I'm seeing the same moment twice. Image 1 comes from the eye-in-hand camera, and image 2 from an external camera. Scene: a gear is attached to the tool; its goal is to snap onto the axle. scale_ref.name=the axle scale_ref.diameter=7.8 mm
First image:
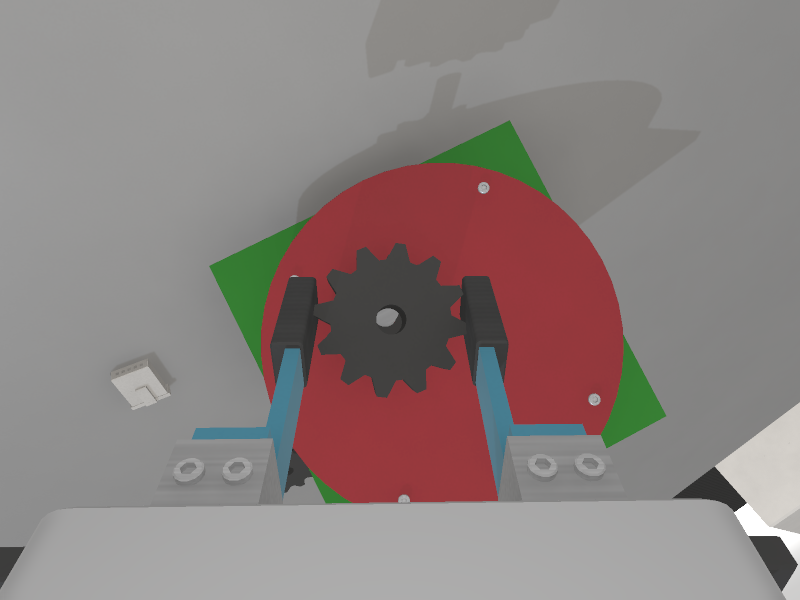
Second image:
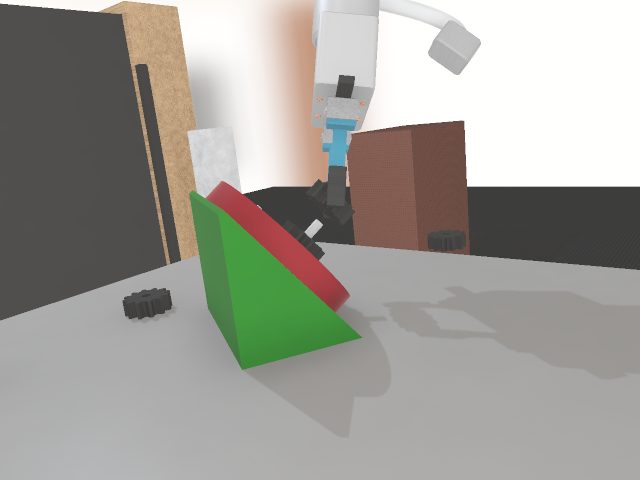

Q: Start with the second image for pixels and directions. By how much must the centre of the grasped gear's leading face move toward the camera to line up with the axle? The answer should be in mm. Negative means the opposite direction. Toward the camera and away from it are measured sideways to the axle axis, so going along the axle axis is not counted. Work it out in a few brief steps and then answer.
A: Leading end at (324, 209), axle at (319, 222)
Gap along the axis ≈ 10.8 mm
Pushed straight on, it lands at (315, 218)
Its miss has a component of 0.0 px toward the camera
Scale that way ≈ 0.17 px/mm
Offset = 0.0 / 0.17 = 0.0 mm
Answer: 0.0

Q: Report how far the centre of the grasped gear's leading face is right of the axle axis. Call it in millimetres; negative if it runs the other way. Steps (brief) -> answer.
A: Leading end at (324, 209), axle at (319, 222)
Gap along the axis ≈ 10.8 mm
Pushed straight on, it lands at (315, 218)
Its miss has a component of 4.9 px left
Scale that way ≈ 1.22 px/mm
Offset = 4.9 / 1.22 = 4.0 mm
Answer: -4.0
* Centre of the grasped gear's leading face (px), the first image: (388, 322)
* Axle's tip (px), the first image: (386, 311)
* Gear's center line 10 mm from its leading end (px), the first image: (390, 320)
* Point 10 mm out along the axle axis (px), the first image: (386, 308)
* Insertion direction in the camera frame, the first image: [-0.04, 0.08, 1.00]
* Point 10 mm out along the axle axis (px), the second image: (327, 213)
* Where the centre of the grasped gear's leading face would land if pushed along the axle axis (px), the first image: (387, 324)

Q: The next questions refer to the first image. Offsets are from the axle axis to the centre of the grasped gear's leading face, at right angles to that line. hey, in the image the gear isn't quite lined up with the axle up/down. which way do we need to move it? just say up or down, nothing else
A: up

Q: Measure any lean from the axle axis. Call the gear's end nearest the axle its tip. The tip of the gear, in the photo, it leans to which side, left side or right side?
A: left

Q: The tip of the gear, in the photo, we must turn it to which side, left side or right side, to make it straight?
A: right
